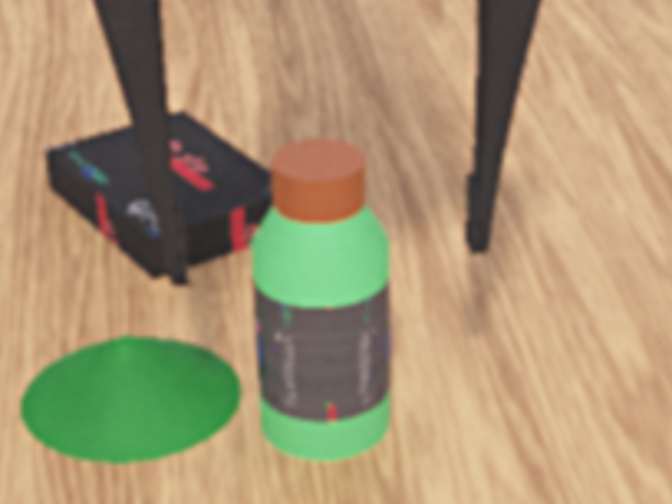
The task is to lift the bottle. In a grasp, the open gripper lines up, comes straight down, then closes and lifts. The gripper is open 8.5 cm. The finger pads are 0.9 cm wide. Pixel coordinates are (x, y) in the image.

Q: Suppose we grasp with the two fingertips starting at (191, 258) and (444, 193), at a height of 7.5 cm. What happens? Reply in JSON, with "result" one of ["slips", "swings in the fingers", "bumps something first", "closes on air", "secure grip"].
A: {"result": "secure grip"}
